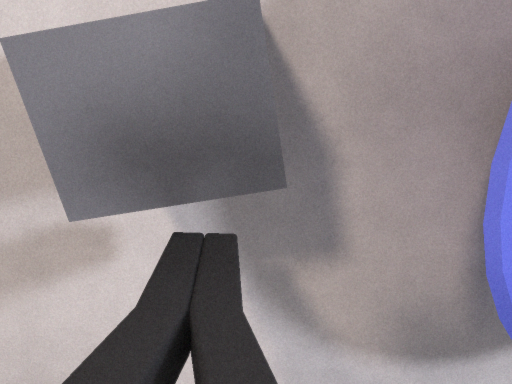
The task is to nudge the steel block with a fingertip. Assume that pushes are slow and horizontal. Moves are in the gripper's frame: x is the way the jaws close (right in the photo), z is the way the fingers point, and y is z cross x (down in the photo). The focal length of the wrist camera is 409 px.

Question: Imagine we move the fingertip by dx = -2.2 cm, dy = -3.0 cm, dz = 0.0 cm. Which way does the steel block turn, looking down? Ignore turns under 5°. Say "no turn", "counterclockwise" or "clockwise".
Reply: clockwise

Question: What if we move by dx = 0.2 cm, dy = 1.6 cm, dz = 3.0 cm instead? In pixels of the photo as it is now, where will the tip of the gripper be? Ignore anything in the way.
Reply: (219, 249)

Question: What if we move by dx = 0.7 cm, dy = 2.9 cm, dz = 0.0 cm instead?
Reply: (229, 342)

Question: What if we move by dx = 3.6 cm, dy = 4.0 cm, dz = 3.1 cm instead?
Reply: (312, 306)

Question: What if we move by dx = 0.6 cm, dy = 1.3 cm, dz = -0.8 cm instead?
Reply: (224, 316)
